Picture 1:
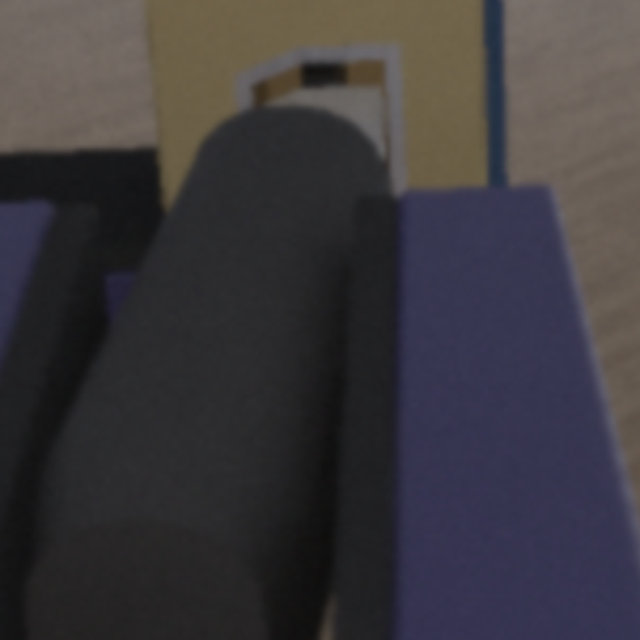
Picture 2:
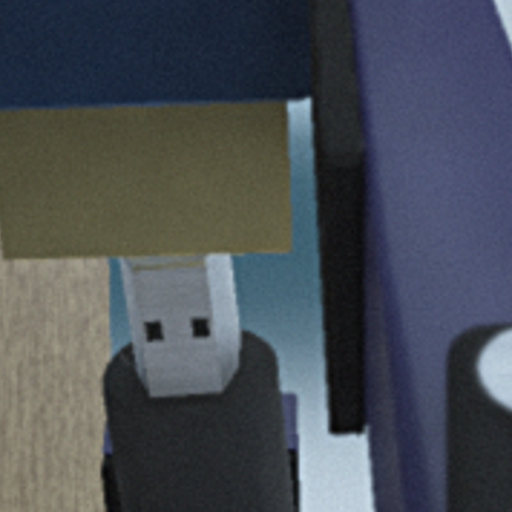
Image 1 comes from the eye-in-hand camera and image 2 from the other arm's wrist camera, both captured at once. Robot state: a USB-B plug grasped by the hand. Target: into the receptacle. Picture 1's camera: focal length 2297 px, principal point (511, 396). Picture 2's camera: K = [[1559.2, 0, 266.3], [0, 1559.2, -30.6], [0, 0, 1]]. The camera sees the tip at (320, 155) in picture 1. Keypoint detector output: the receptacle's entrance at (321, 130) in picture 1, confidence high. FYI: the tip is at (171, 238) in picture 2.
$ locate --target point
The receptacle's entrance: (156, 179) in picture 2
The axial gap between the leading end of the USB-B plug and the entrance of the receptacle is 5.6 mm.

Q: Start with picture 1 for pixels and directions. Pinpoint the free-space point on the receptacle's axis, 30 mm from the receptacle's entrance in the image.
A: (298, 371)

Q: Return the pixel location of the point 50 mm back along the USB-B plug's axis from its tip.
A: (168, 609)

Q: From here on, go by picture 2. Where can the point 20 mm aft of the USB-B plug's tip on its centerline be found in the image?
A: (200, 447)

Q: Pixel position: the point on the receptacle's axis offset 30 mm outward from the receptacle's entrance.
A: (180, 477)

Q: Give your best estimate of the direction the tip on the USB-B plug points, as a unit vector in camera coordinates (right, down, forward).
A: [-0.09, -0.91, -0.40]

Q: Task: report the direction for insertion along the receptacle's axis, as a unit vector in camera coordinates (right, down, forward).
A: [-0.03, -0.89, -0.46]

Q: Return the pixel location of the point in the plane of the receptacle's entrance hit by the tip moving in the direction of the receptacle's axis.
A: (166, 177)

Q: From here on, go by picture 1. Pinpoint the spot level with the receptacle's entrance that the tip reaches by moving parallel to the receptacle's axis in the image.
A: (324, 118)

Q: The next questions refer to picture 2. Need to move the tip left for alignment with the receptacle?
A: Yes

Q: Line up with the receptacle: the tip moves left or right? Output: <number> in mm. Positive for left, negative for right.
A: +1

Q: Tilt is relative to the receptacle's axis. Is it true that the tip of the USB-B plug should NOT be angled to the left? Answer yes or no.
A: yes

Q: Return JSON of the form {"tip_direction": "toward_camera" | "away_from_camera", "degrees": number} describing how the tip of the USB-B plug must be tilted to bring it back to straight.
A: {"tip_direction": "toward_camera", "degrees": 4}

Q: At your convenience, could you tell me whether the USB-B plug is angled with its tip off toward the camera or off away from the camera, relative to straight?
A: Away

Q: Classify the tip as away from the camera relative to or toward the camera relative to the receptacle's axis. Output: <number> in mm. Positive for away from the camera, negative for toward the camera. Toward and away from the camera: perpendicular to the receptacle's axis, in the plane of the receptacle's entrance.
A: 0

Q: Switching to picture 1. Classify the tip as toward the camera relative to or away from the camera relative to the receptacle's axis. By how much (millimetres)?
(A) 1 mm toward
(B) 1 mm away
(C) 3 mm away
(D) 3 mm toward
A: A
